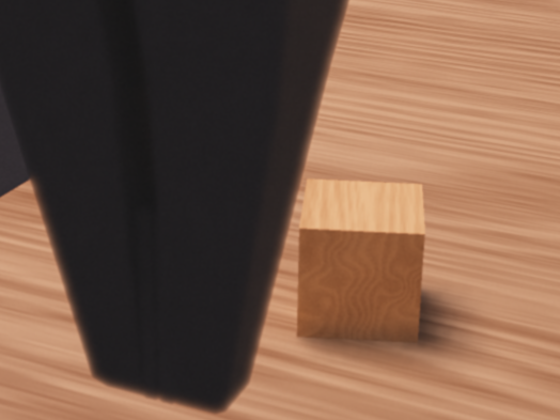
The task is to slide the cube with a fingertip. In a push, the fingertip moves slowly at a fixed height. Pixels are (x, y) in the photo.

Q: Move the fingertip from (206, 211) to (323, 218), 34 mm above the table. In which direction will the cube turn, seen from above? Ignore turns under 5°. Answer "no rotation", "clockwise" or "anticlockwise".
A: no rotation
